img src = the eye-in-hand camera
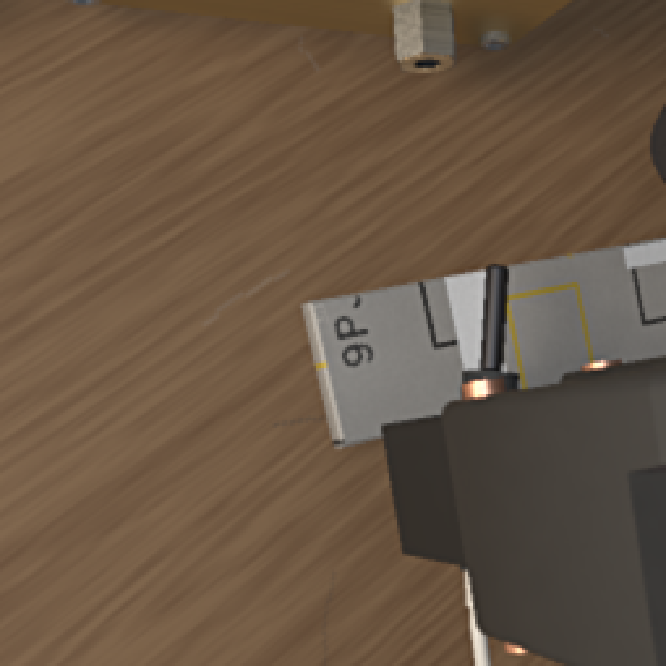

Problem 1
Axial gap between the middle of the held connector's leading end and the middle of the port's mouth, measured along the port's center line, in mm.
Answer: 35 mm

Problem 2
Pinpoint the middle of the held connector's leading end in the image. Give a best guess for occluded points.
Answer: x=497, y=265

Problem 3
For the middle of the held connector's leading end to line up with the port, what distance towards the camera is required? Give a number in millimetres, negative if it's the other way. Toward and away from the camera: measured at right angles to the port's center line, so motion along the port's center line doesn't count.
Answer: -2

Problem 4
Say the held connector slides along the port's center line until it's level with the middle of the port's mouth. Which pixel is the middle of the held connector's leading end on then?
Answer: x=485, y=56

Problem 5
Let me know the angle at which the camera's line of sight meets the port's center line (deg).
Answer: 72

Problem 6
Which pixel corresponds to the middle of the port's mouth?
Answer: x=427, y=63

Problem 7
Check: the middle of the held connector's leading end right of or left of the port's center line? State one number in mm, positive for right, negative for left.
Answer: 10

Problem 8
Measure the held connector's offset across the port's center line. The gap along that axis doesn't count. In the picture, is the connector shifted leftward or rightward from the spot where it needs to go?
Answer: It's shifted rightward.

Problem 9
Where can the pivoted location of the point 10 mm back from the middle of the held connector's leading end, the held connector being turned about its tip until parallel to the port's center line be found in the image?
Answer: x=501, y=325

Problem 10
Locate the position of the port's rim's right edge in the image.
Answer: x=440, y=62
